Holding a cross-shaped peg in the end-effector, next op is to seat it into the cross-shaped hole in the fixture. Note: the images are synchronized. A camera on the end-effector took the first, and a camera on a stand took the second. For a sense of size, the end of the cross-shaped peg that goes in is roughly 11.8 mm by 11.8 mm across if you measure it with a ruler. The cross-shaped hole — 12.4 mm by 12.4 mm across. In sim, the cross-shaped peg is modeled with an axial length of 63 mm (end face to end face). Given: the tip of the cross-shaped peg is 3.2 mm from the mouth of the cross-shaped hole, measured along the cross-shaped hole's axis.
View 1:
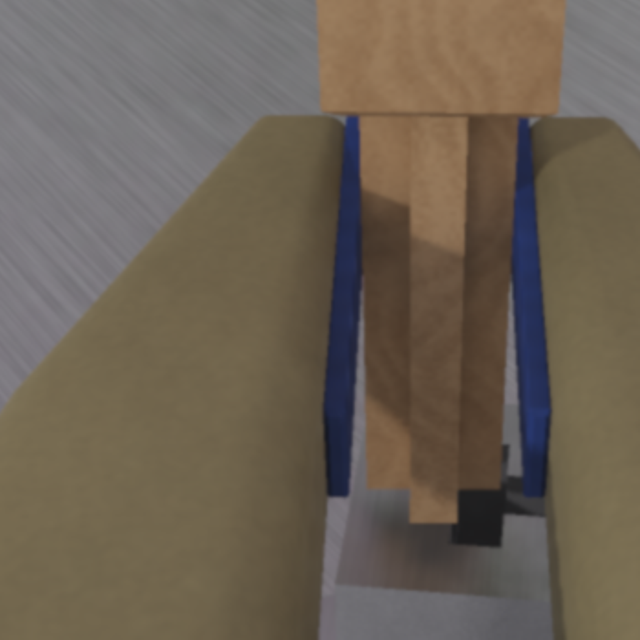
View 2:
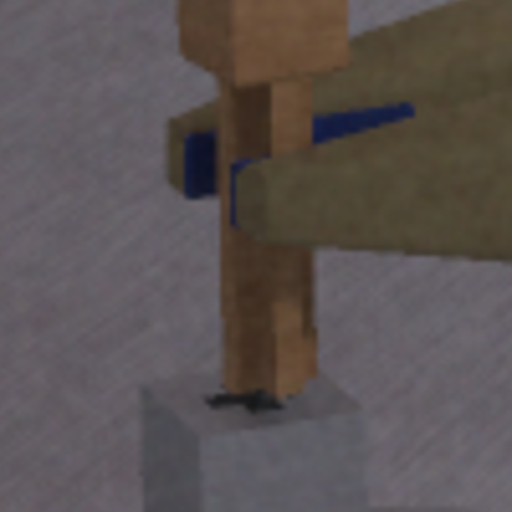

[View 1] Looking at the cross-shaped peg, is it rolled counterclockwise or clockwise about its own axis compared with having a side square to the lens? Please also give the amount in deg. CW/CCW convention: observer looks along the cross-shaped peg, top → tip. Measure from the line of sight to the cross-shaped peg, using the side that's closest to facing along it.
Counterclockwise, 0.5°

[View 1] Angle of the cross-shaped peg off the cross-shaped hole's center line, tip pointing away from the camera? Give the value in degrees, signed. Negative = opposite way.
0.0

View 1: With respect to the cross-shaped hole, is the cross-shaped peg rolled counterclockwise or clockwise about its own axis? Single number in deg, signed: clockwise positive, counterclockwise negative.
-5.5

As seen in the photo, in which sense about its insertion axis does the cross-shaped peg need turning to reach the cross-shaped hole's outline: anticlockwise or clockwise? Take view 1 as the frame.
clockwise

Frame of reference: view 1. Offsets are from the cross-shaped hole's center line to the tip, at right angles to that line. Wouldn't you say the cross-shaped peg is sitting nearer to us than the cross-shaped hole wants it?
Yes

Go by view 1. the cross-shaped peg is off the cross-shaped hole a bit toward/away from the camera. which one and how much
toward, 0.7 mm
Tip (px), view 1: (433, 472)
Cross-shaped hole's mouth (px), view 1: (480, 492)
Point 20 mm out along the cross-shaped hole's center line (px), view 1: (486, 327)
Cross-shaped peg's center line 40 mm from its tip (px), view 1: (439, 98)
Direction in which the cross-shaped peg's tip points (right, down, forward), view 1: [-0.03, 0.82, 0.57]
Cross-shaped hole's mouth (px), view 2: (252, 396)
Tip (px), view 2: (270, 381)
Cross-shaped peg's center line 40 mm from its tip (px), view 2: (264, 90)
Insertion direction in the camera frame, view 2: [-0.01, 0.98, 0.22]
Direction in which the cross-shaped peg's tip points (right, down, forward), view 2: [-0.01, 0.98, 0.22]
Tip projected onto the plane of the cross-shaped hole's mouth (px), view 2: (270, 404)
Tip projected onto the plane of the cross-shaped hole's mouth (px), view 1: (433, 497)
